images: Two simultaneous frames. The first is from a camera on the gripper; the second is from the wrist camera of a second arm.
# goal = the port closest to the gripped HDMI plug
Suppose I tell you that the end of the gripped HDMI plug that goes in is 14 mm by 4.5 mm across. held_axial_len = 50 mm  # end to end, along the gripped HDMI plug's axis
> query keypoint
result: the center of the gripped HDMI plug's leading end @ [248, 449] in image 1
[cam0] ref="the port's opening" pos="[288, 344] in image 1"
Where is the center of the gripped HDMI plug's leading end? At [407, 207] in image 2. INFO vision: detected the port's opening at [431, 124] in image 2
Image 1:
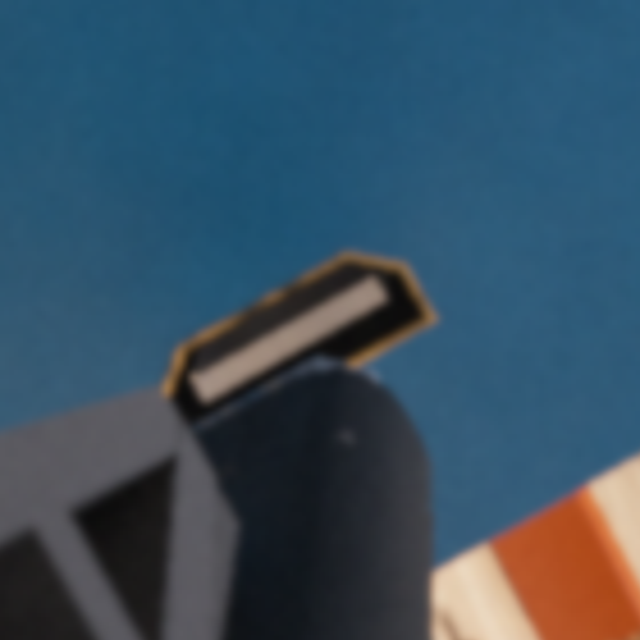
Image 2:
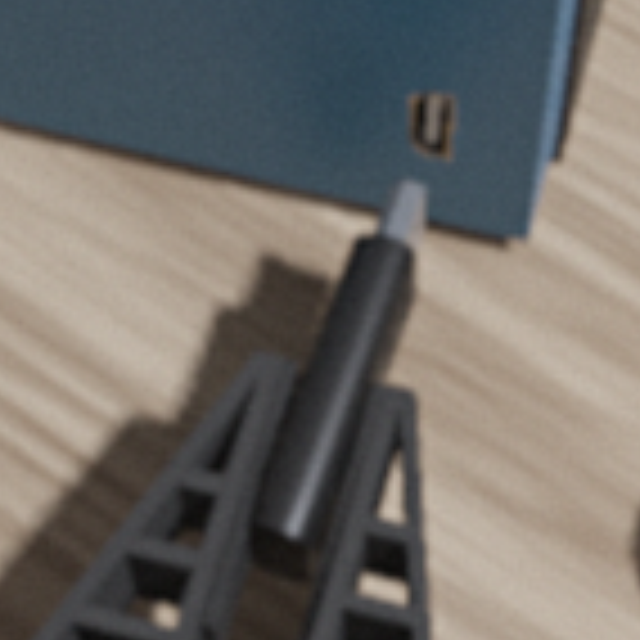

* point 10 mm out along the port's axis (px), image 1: [280, 416]
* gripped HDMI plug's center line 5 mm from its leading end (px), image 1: [238, 489]
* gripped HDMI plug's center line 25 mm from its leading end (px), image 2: [346, 374]
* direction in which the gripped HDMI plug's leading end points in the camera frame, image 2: [0.32, -0.84, 0.44]
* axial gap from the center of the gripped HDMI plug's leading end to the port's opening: 12 mm
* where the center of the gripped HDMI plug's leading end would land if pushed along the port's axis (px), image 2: [430, 131]
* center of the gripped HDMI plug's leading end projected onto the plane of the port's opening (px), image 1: [262, 359]
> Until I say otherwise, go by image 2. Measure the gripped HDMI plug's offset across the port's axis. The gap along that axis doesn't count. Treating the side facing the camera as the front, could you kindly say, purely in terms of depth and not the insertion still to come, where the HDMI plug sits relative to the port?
Behind it
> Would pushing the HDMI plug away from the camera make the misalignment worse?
Yes
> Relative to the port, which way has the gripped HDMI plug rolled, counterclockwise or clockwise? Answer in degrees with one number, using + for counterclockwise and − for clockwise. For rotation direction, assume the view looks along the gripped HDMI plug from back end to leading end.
0
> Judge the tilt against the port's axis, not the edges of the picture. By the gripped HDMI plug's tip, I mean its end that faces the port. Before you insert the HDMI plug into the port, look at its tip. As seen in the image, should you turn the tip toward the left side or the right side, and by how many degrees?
The left side, 3 degrees
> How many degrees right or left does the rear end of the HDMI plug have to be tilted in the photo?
3° right.
